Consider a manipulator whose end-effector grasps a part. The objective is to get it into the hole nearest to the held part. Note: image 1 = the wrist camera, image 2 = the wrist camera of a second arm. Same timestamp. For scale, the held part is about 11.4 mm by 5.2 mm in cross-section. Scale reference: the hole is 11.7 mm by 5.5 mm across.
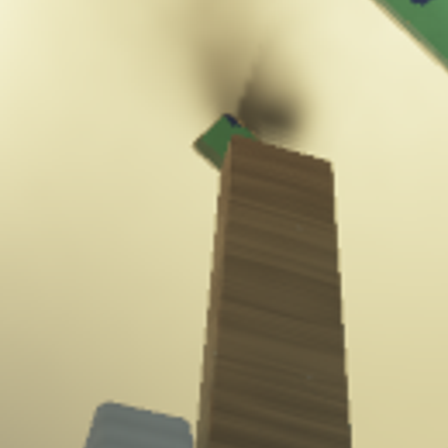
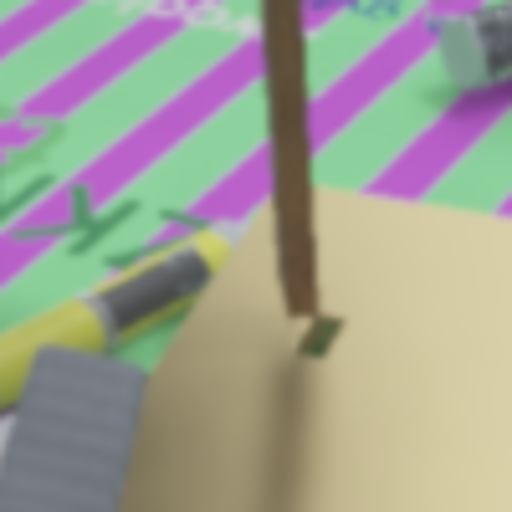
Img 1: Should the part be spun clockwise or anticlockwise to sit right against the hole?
clockwise

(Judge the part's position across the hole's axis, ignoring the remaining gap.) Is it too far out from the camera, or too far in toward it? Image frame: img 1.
Too far in toward the camera, 2 mm.

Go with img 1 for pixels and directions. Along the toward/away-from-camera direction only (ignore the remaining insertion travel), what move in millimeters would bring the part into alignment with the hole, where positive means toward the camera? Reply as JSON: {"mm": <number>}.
{"mm": -2}

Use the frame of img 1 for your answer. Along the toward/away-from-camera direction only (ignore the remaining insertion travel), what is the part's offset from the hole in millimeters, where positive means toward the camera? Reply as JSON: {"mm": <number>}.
{"mm": 2}

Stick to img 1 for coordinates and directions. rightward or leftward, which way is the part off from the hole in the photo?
rightward

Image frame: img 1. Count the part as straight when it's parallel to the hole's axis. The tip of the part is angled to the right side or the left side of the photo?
It is angled to the right side.

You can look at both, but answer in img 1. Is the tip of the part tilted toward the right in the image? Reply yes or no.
yes

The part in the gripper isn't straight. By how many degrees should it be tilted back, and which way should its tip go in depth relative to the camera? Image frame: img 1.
6°, tip toward the camera
